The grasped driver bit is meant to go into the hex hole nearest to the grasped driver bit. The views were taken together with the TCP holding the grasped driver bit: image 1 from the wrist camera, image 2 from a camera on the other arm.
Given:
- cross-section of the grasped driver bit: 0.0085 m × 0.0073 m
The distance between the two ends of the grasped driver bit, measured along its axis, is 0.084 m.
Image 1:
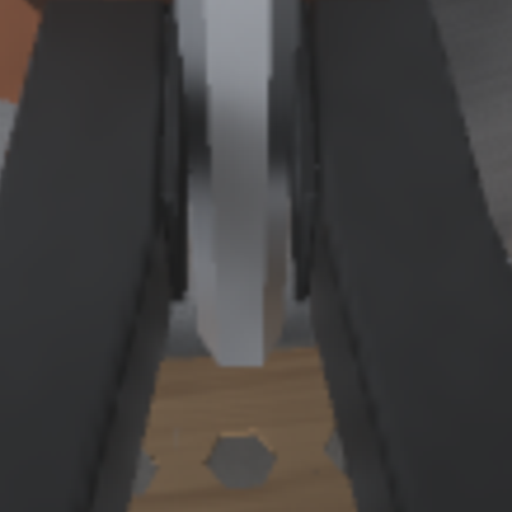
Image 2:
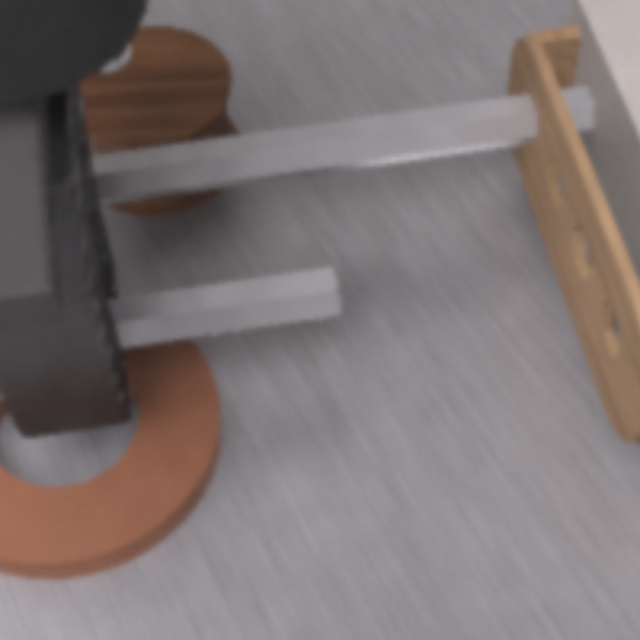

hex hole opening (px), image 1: (241, 459)
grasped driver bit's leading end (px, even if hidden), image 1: (240, 335)
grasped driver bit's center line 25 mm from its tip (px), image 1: (239, 218)
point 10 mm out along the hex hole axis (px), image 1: (241, 433)
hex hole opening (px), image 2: (581, 252)
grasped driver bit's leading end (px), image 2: (337, 291)
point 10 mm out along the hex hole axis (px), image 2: (517, 261)
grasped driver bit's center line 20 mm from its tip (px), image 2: (207, 310)
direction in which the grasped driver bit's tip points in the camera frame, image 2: [0.99, -0.15, 0.06]
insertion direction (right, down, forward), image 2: [0.99, -0.15, 0.06]
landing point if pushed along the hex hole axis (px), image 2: (580, 254)
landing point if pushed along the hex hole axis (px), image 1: (241, 455)

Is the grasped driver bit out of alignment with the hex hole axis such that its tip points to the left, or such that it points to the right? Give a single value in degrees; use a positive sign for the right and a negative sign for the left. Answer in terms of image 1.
0

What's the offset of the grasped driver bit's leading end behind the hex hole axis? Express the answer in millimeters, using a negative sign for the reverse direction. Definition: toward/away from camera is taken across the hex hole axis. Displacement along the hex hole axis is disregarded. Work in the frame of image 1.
0.6
